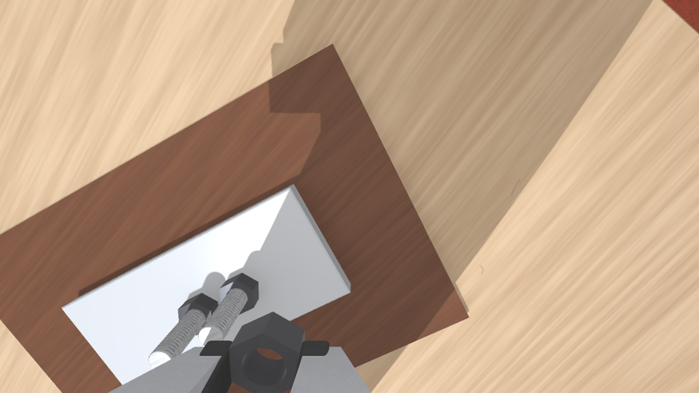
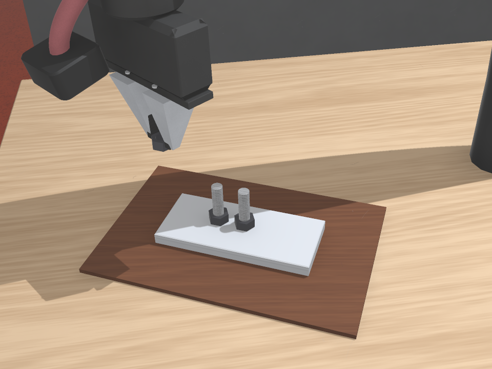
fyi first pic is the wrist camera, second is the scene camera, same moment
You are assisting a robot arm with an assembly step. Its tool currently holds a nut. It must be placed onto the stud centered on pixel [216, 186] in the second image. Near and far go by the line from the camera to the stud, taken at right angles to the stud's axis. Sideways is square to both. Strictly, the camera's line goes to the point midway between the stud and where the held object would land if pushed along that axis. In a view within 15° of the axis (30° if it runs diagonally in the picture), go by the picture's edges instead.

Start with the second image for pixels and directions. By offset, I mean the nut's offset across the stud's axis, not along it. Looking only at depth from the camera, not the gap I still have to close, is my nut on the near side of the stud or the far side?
It's on the far side.

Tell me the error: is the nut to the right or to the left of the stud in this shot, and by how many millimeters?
To the left, 41.8 millimeters

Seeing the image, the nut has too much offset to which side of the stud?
The left

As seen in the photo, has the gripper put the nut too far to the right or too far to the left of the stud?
It has put it too far to the left.
